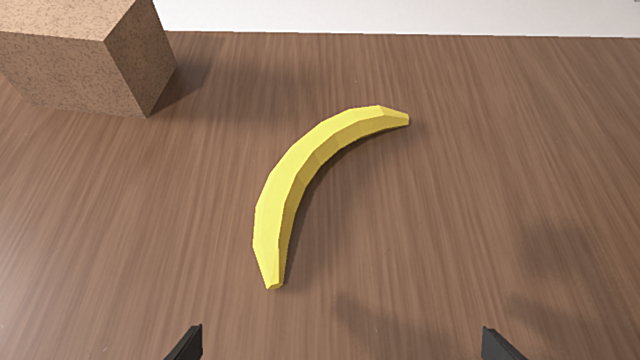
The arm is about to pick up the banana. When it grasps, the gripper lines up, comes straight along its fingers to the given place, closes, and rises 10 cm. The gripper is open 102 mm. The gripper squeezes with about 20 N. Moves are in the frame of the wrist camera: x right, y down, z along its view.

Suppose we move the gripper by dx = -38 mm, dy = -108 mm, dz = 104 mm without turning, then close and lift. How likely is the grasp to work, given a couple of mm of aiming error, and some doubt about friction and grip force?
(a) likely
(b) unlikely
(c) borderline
b
